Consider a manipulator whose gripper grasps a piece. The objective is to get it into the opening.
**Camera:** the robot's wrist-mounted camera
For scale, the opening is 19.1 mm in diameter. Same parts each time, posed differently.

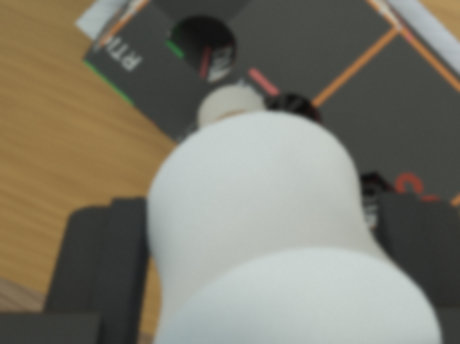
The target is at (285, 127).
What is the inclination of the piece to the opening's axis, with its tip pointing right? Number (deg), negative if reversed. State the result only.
-9.2
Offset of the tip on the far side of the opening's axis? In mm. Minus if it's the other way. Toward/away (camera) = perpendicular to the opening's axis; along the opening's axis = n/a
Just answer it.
-6
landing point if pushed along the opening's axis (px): (230, 106)

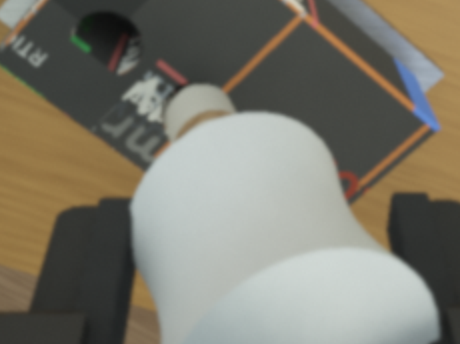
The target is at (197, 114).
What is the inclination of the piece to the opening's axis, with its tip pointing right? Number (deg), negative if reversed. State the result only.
-16.0
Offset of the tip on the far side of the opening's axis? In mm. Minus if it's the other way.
-4
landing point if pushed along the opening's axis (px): (197, 98)
